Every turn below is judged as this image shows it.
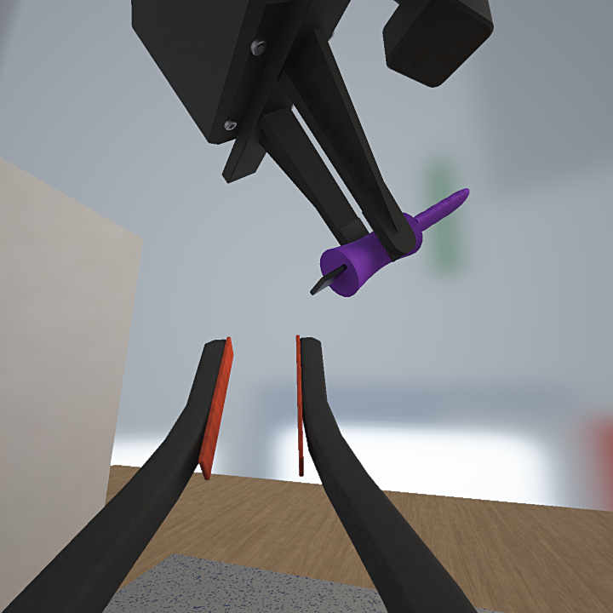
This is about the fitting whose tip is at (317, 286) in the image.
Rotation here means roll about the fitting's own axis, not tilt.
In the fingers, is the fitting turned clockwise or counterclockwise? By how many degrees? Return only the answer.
11 degrees counterclockwise
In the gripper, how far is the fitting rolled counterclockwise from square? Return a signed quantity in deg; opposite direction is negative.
+11
